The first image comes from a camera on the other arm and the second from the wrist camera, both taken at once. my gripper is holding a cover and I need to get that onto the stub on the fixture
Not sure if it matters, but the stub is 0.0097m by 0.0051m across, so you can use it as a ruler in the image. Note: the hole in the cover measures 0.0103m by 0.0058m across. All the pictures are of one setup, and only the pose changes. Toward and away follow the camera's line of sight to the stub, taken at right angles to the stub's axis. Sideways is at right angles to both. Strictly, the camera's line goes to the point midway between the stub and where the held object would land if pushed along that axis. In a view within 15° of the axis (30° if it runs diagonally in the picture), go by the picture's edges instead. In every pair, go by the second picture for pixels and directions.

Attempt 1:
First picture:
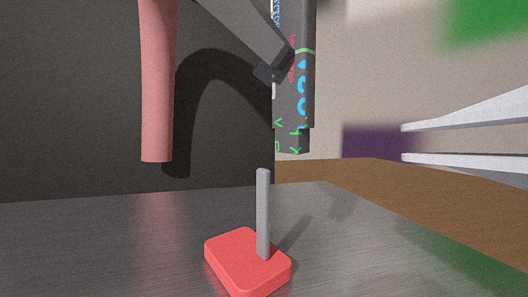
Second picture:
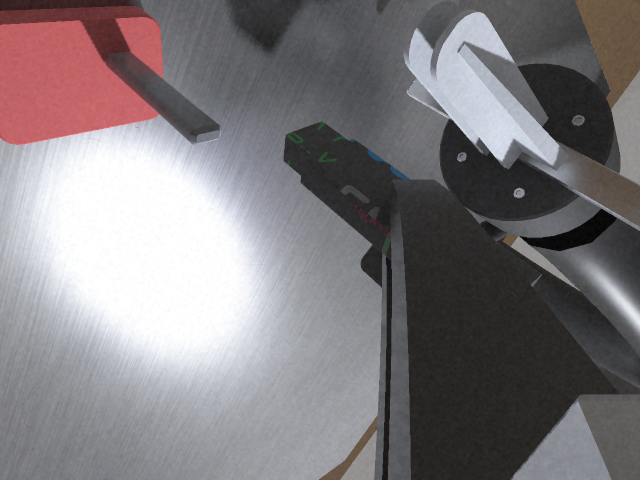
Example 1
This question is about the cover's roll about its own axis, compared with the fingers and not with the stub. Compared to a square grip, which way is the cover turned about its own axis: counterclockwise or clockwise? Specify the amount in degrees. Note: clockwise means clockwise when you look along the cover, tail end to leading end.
4° clockwise
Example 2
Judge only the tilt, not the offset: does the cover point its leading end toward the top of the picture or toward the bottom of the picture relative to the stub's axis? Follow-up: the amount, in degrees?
1° up
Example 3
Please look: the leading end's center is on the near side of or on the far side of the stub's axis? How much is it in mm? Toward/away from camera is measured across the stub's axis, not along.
17.9 mm to the far side
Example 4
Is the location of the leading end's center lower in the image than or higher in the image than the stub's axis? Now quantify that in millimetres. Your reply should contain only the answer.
15.5 mm higher
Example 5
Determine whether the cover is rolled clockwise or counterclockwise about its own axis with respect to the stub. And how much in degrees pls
5° counterclockwise
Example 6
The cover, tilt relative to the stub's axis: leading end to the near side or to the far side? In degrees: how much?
2° to the near side
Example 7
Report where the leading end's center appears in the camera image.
(302, 140)
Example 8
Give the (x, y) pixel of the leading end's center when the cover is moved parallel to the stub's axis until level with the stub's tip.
(276, 122)
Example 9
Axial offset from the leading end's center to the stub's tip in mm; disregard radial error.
12.2 mm

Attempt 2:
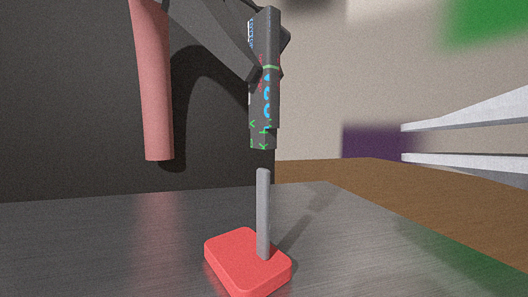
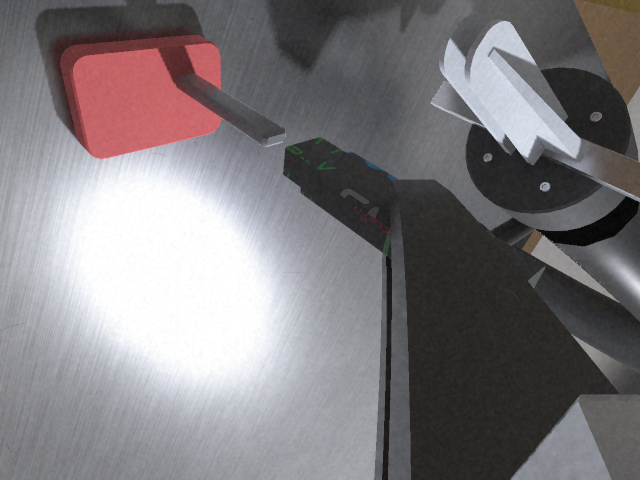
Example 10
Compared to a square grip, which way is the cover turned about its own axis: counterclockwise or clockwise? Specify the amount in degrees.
9° clockwise
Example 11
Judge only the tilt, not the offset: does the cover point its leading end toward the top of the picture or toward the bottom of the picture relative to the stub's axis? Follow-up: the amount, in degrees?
0°
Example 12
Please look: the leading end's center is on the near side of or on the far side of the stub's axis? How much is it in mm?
0.0 mm
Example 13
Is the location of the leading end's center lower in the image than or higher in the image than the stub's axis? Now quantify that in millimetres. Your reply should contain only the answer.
0.0 mm
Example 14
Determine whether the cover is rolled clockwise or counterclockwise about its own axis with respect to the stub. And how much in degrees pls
0°
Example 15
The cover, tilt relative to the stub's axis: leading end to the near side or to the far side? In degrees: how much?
0°
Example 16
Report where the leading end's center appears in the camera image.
(301, 155)
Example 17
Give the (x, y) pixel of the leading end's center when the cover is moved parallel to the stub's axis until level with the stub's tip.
(276, 139)
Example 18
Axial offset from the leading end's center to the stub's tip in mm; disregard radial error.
12.2 mm

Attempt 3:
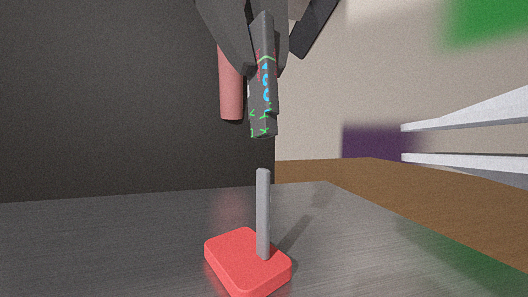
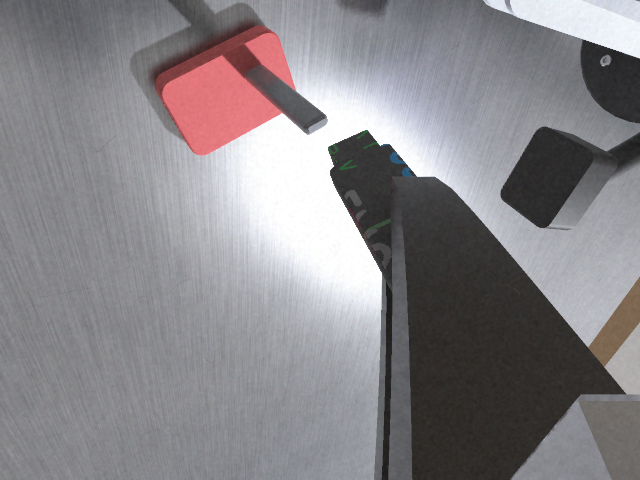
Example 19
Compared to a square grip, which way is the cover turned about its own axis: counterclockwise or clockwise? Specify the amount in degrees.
17° counterclockwise
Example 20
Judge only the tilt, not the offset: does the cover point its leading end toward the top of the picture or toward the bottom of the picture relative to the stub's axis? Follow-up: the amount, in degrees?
9° up
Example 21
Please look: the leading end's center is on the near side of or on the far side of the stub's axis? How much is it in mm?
1.2 mm to the far side
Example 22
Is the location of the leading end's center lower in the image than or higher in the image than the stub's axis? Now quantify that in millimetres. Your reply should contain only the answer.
1.0 mm higher
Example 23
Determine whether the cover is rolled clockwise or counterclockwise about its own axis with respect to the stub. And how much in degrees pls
2° counterclockwise
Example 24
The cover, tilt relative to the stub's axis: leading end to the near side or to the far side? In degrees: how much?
12° to the far side
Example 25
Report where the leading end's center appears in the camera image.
(350, 149)
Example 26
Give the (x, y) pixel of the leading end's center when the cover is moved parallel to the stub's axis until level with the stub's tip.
(321, 125)
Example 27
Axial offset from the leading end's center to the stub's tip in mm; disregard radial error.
19.1 mm

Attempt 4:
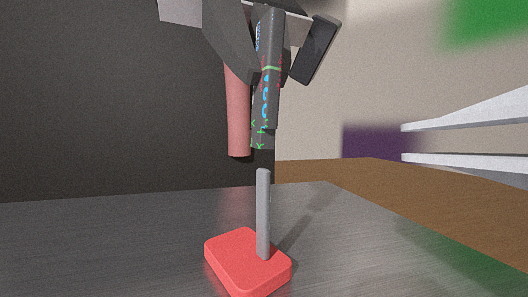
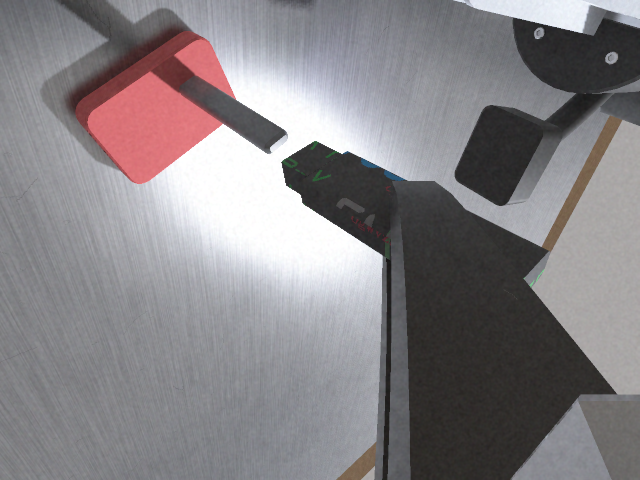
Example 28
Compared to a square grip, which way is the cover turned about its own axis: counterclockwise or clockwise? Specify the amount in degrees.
5° counterclockwise
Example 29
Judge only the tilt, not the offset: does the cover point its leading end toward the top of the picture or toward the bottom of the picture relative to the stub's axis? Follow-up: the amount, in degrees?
3° down
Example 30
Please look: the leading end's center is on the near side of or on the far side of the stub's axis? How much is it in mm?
0.6 mm to the near side
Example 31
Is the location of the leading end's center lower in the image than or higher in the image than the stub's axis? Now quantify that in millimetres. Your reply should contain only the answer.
1.3 mm lower
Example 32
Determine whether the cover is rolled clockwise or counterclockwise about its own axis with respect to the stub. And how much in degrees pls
12° clockwise
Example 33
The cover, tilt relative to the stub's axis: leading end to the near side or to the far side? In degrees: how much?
2° to the far side
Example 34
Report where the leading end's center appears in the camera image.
(300, 162)
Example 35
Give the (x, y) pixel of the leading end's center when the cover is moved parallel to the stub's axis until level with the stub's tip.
(275, 146)
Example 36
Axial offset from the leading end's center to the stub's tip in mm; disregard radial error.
12.1 mm

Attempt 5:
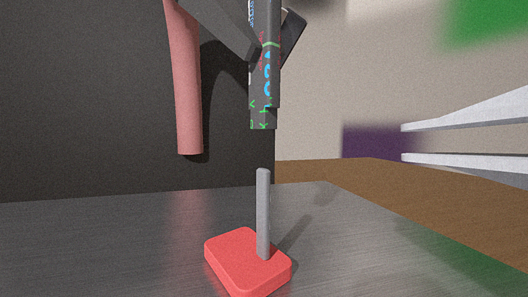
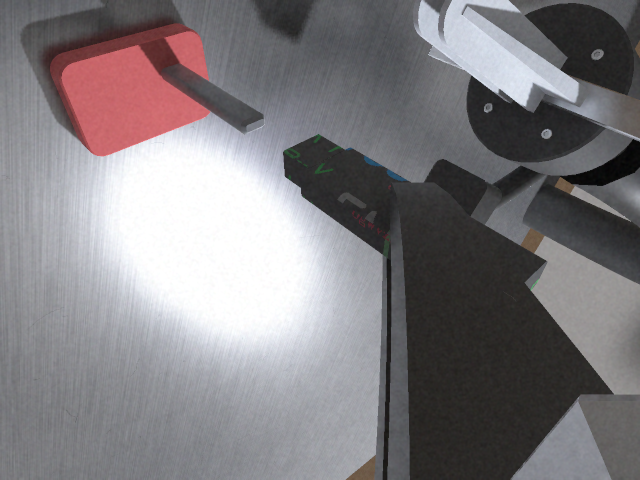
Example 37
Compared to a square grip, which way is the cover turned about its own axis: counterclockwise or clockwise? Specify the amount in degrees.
0°
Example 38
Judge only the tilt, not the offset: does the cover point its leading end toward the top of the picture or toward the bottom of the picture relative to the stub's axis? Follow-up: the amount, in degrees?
0°
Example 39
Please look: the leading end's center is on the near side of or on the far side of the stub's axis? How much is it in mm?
0.0 mm
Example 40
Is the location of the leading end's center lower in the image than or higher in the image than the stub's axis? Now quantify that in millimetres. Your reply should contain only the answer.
0.0 mm
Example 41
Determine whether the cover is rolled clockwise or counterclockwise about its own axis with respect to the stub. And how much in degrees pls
0°
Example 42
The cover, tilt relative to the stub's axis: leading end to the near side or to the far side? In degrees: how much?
0°
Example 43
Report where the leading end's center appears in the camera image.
(301, 155)
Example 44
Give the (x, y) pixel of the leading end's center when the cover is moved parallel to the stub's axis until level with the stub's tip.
(255, 125)
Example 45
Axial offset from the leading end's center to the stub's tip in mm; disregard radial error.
23.3 mm

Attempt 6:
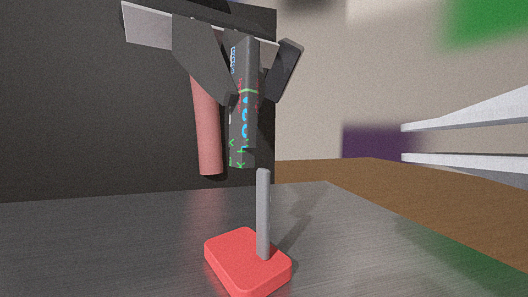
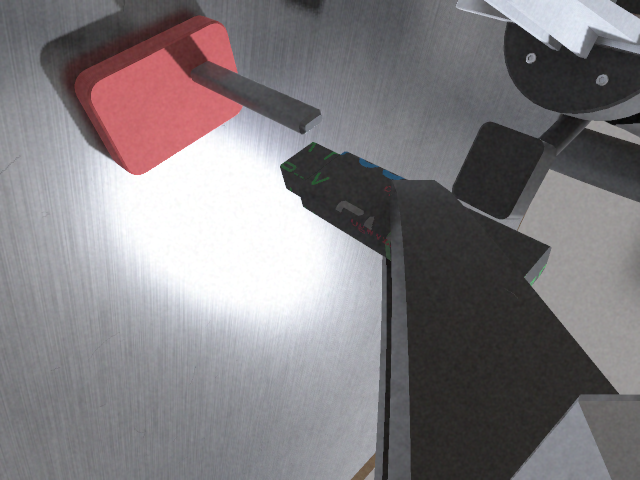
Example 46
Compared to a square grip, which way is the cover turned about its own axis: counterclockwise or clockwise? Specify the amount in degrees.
9° counterclockwise
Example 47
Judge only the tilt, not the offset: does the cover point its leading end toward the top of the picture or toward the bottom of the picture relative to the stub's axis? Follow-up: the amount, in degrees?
0°
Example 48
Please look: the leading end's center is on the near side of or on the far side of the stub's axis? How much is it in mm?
1.5 mm to the far side
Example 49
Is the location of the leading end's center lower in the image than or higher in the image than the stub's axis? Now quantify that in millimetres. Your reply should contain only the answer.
12.9 mm lower
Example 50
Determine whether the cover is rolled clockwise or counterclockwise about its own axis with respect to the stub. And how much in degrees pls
1° counterclockwise
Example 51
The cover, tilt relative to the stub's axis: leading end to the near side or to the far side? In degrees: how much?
5° to the far side
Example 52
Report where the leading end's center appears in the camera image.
(299, 165)
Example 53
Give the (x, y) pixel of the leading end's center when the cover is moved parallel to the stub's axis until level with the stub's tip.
(297, 164)
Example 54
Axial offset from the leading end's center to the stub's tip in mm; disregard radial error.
0.8 mm
